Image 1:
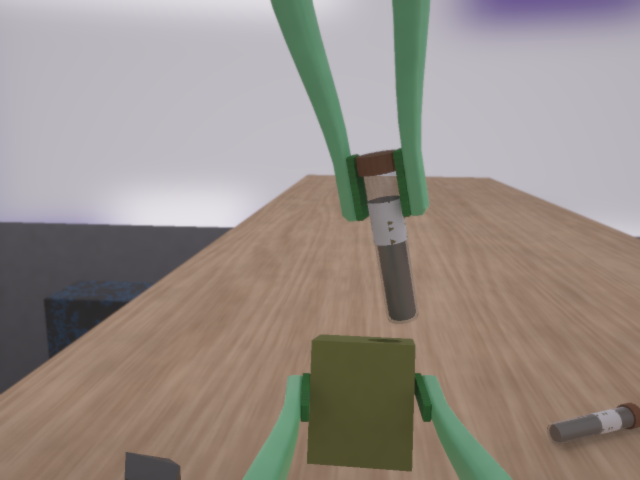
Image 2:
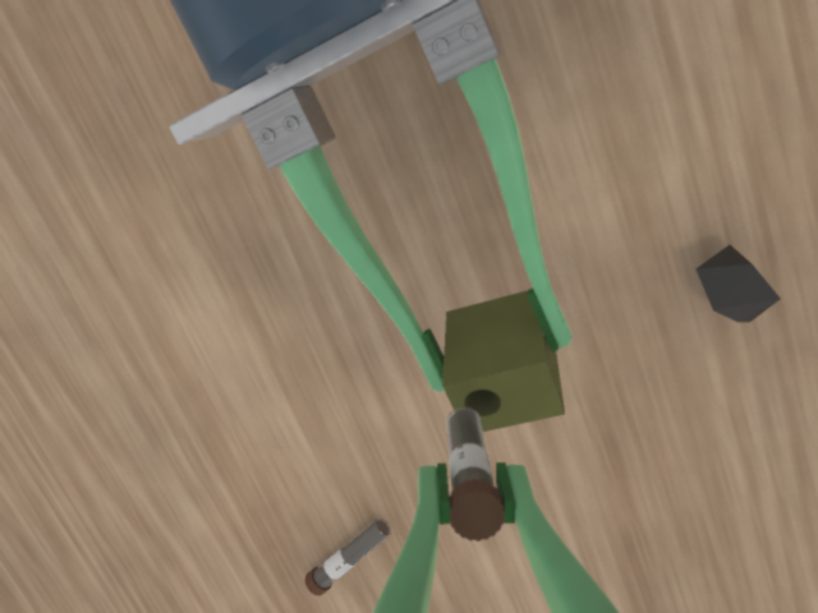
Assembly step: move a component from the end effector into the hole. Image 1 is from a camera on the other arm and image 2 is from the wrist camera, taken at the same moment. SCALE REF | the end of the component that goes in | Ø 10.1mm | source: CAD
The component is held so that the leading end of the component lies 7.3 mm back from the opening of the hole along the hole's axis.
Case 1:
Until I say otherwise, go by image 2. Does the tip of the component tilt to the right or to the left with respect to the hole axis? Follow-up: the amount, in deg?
4° left
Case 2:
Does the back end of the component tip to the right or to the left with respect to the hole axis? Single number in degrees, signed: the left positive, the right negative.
-4
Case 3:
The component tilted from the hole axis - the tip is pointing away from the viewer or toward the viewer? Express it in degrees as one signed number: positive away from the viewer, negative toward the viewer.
21
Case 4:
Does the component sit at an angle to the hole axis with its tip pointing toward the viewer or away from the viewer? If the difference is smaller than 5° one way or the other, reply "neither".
Away
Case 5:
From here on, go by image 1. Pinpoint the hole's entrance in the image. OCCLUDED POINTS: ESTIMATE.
[384, 340]
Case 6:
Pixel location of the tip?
[403, 318]
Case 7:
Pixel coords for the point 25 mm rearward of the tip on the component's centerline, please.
[390, 241]
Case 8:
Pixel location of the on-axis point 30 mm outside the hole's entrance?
[387, 245]
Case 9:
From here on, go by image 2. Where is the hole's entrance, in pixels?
[482, 403]
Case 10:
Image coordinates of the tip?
[463, 421]
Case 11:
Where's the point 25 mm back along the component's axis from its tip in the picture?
[469, 460]
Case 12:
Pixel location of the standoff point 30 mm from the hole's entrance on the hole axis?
[483, 481]
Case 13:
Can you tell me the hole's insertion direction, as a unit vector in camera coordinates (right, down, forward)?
[0.06, -0.60, 0.80]
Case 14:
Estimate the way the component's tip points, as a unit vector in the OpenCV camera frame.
[0.01, -0.27, 0.96]
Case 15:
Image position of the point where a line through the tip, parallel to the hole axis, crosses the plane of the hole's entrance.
[463, 403]
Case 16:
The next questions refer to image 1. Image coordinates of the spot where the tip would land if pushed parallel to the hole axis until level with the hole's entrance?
[402, 341]
